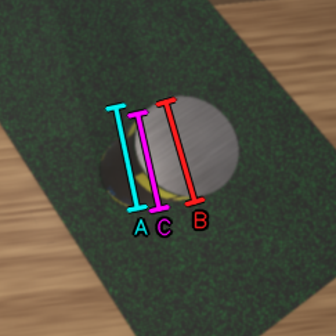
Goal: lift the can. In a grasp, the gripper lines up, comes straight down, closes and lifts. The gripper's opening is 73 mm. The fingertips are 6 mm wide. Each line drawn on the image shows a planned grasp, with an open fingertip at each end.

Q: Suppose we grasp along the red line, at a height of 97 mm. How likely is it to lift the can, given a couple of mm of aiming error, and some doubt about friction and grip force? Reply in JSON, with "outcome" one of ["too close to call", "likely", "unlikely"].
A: {"outcome": "likely"}
